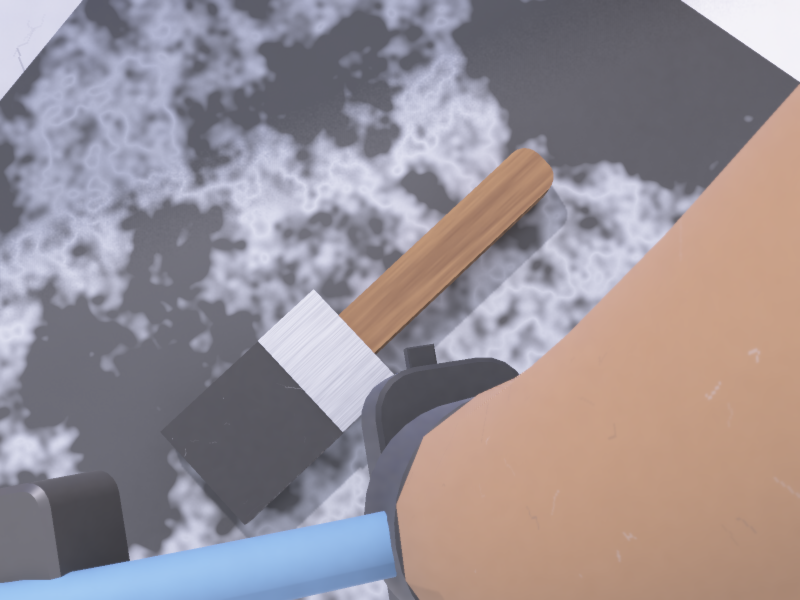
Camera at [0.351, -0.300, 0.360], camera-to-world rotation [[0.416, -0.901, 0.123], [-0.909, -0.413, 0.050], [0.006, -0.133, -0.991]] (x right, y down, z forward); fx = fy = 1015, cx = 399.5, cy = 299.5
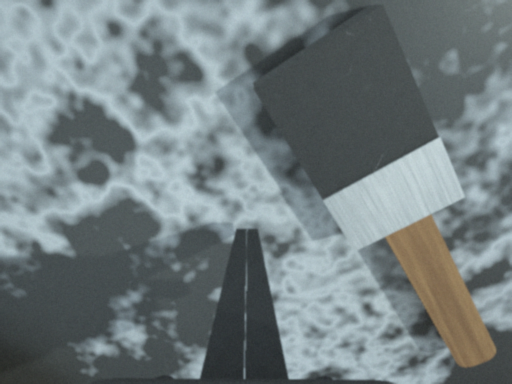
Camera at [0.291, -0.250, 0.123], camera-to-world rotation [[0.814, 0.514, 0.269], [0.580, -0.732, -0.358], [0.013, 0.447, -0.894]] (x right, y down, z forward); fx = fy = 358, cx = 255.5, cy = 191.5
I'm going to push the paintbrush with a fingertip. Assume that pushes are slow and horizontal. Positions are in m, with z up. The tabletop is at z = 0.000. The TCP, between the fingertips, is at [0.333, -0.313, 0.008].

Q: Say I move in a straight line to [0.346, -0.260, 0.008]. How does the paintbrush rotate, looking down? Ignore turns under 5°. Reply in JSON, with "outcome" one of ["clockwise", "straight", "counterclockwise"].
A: {"outcome": "clockwise"}

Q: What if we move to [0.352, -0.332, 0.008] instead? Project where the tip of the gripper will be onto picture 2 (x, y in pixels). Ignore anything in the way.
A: [256, 285]
